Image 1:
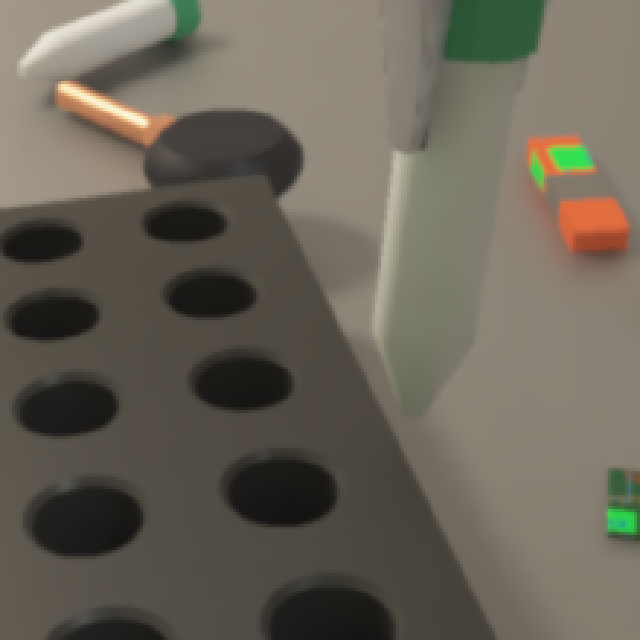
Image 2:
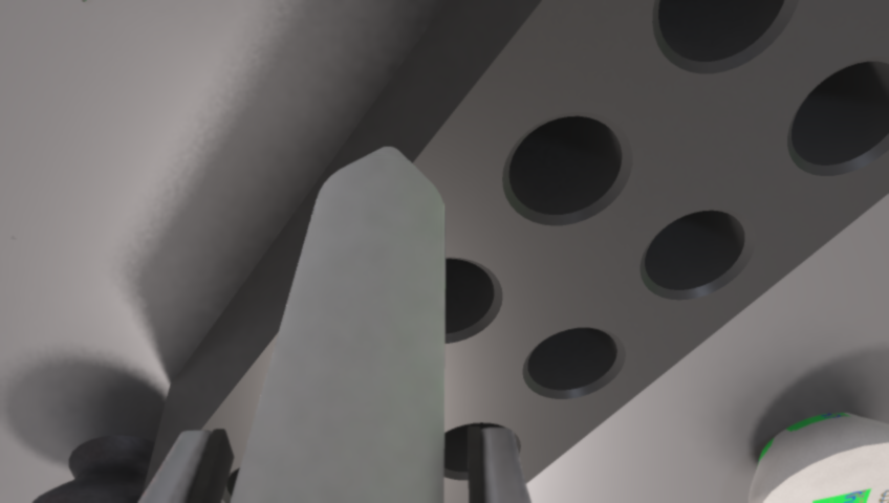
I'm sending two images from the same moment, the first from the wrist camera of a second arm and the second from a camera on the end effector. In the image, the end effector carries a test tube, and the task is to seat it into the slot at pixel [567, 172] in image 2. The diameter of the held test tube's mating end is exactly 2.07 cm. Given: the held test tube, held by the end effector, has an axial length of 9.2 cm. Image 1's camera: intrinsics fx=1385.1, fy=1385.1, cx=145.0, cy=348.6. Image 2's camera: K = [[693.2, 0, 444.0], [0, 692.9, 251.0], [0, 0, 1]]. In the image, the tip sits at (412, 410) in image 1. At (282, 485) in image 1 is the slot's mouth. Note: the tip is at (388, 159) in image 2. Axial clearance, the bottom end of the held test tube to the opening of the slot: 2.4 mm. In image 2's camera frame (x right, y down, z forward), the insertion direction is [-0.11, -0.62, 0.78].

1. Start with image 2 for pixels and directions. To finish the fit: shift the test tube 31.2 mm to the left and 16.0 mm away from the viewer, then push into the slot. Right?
Not yet. That move goes the wrong way. Swing the test tube's back end 6° to the right and 4° away from the viewer, pivoting on its tip. Move the test tube 31.2 mm to the right and 16.0 mm away from the viewer. Then push it straight in.
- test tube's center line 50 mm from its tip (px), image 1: (444, 190)
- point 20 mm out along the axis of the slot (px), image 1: (280, 404)
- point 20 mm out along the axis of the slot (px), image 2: (597, 234)
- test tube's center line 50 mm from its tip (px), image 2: (360, 359)
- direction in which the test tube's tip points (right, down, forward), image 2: [0.01, -0.60, 0.80]
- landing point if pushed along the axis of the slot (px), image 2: (388, 152)
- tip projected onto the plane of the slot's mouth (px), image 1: (412, 420)
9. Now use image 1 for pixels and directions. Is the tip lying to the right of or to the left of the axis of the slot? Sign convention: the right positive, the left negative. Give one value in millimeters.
26.5
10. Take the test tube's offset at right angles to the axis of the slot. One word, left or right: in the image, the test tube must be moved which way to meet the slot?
left
